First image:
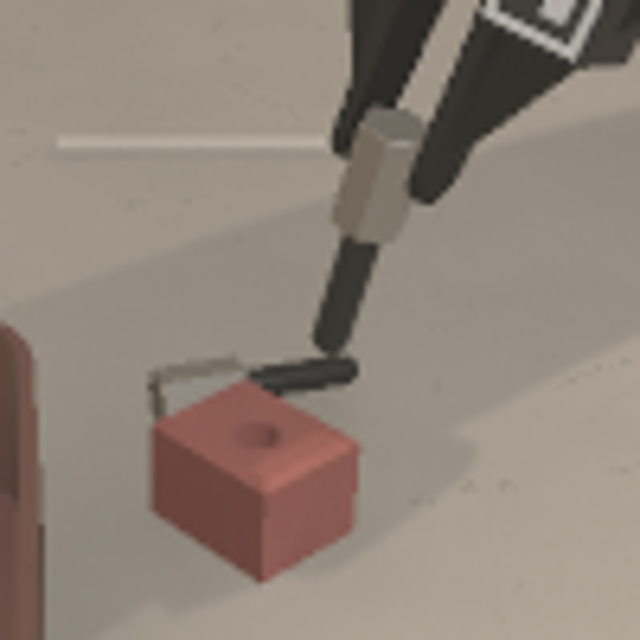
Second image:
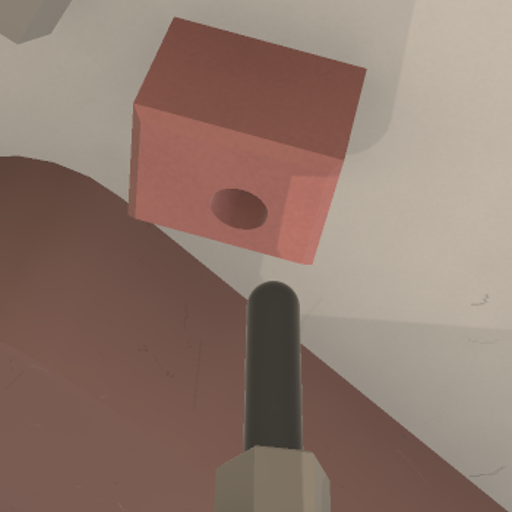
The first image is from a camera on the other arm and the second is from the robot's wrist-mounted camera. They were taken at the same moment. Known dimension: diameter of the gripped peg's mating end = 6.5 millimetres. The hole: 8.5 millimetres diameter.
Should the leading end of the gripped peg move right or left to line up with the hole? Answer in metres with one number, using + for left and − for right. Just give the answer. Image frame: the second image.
0.0074
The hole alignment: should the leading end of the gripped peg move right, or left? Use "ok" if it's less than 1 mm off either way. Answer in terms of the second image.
left
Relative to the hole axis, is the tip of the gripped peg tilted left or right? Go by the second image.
left
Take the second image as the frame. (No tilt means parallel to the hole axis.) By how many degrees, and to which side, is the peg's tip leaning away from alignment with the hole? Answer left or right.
12 degrees, left
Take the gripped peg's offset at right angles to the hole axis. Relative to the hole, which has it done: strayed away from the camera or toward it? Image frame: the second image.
toward
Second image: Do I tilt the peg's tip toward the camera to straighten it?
Yes.
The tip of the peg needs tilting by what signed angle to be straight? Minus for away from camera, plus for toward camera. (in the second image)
+4°
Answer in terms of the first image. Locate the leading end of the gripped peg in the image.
(326, 350)
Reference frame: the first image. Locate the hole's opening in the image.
(256, 435)
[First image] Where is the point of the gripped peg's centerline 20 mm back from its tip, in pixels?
(357, 251)
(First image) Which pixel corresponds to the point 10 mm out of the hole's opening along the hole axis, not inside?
(258, 386)
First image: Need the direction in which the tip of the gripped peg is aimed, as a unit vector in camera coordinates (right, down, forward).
[-0.17, 0.72, 0.67]
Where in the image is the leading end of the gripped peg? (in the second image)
(273, 286)
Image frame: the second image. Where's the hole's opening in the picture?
(238, 209)
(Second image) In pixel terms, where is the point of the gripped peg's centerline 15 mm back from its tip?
(273, 389)
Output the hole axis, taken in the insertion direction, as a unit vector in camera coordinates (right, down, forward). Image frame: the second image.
[0.22, -0.75, 0.62]
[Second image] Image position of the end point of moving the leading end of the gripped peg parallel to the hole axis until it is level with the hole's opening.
(301, 187)
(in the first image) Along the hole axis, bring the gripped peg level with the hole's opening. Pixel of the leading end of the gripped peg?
(320, 437)
